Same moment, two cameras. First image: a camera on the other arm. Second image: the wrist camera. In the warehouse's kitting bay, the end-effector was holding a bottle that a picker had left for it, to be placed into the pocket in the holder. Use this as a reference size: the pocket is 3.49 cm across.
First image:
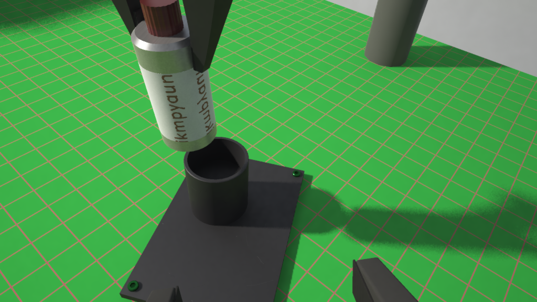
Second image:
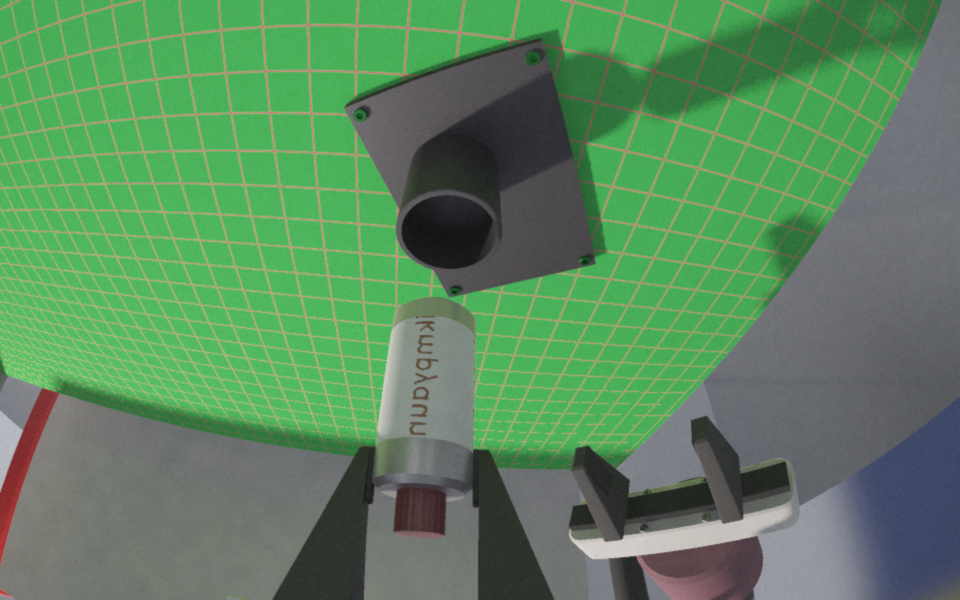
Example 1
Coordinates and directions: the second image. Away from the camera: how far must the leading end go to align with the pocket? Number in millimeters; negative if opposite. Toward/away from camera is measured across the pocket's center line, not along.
-15.3
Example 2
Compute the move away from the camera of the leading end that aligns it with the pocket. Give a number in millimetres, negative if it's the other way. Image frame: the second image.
-15.3
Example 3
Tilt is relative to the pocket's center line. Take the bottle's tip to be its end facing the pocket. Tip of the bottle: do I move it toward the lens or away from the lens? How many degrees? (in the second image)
Away from the lens, 5°
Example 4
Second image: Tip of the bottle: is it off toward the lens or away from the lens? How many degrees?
Toward the lens, 5°
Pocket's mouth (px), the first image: (216, 157)
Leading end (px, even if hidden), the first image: (190, 134)
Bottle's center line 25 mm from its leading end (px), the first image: (181, 97)
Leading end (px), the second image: (435, 318)
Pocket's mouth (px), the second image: (448, 234)
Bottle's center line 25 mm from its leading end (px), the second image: (429, 383)
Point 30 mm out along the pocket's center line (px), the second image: (443, 294)
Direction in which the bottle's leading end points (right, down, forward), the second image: [0.01, -0.79, 0.61]
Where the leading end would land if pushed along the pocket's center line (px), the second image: (440, 264)
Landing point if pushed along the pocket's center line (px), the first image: (195, 169)
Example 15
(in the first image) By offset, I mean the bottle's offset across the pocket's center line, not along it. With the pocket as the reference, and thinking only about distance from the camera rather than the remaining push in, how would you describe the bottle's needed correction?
Further from the camera
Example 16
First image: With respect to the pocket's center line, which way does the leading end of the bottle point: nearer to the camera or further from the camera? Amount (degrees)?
3° further
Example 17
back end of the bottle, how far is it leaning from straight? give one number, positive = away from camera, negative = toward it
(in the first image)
-3°
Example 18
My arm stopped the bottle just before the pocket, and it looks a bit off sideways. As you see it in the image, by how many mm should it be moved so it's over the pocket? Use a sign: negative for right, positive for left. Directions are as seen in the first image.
-13.2 mm
